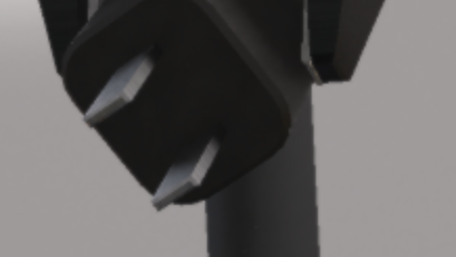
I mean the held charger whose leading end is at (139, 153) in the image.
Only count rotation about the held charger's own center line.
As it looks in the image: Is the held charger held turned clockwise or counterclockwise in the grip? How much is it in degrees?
Counterclockwise, 30 degrees
